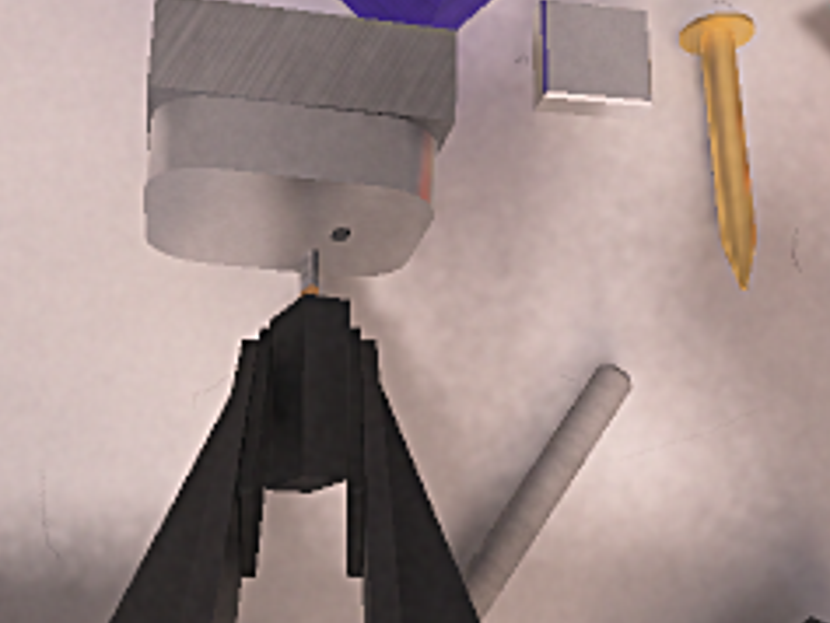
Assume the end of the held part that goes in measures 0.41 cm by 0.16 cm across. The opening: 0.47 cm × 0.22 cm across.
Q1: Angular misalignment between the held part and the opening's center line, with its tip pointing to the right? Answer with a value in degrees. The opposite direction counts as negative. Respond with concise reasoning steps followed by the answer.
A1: Tip at (309, 254)
30 mm back along its center line: (306, 479)
If it were straight, that would be at (296, 478)
The difference has a component of 9.8 px to the right
At about 7.94 px/mm, that's 9.8 / 7.94 = 1.2 mm
Its rear end leans asin(1.2 / 30) = 2° that way, so its tip points to the left
Final answer: -2
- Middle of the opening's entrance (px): (340, 234)
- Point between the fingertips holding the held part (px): (310, 364)
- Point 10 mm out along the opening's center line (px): (336, 307)
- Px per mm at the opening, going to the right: 7.7
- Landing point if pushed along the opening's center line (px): (310, 240)
